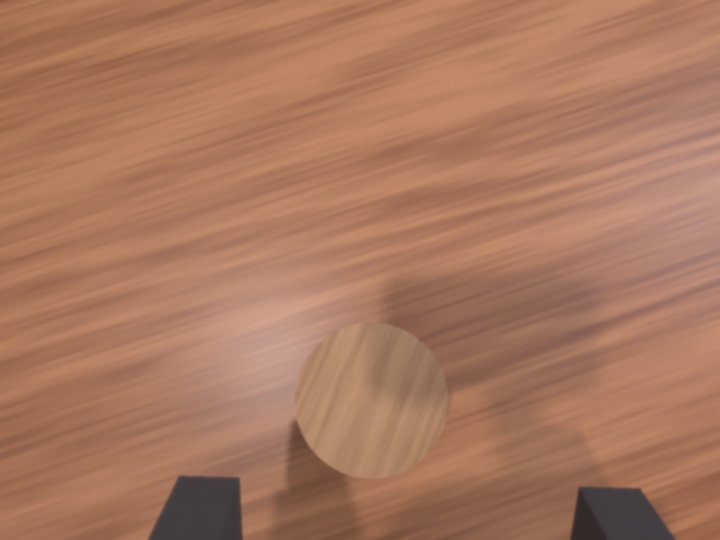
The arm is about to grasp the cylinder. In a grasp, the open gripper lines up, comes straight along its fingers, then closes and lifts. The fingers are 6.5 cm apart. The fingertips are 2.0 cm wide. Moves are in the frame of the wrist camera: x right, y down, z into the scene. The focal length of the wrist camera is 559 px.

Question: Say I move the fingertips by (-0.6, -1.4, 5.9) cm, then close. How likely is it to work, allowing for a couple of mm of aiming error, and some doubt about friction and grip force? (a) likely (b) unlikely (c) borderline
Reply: a
